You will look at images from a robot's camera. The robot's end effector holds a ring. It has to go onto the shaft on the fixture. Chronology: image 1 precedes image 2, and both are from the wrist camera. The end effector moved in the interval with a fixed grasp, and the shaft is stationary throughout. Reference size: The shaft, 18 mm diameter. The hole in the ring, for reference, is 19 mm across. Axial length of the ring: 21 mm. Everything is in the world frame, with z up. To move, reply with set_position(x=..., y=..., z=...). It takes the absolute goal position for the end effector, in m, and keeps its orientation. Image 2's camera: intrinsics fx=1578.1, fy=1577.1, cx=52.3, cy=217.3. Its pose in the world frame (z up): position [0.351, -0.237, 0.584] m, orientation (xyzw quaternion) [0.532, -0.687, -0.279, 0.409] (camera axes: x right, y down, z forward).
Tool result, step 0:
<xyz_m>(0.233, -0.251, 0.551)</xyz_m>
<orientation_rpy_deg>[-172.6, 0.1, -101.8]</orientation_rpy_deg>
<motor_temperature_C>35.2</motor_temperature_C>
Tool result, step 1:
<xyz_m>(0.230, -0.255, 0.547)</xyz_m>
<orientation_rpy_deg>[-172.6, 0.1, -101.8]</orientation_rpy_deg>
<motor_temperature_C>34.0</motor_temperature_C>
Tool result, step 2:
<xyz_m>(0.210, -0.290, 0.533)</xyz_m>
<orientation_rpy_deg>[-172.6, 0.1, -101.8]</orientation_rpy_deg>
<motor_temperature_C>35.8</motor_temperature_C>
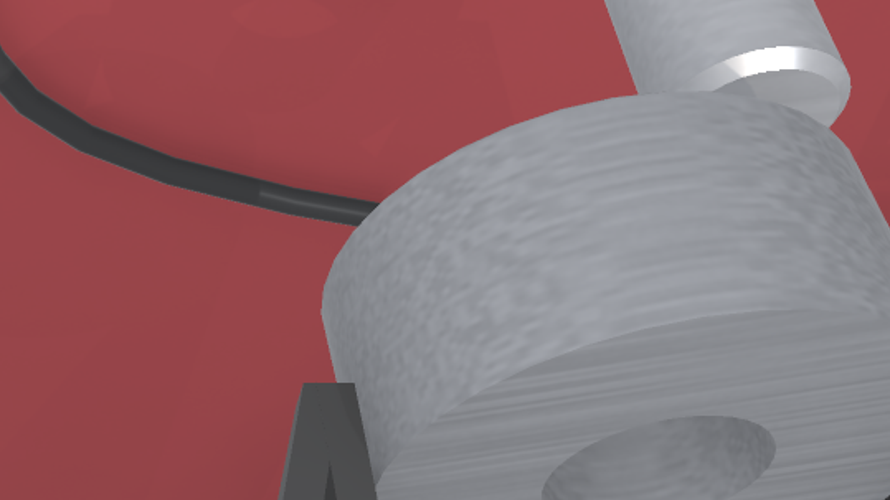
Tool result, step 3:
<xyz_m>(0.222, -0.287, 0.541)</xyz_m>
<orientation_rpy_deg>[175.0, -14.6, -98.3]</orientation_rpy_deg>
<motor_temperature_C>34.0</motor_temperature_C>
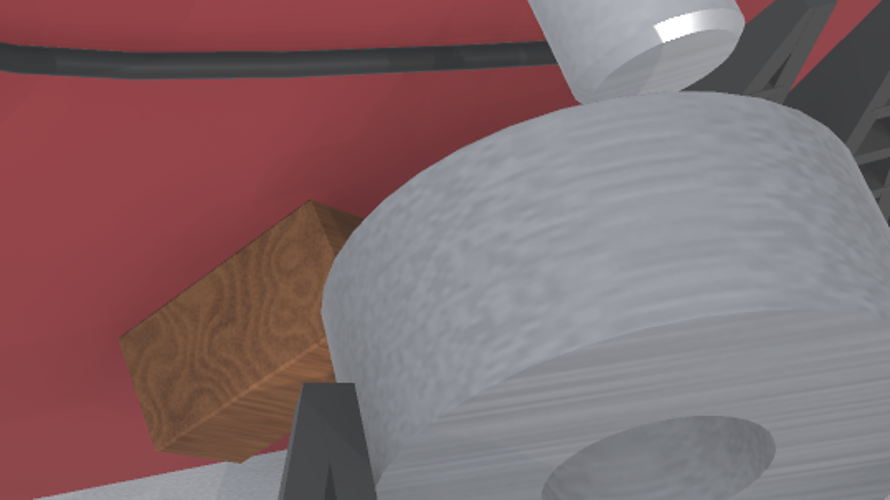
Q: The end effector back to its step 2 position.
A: set_position(x=0.210, y=-0.290, z=0.533)
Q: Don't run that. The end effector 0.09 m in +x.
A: set_position(x=0.312, y=-0.287, z=0.541)
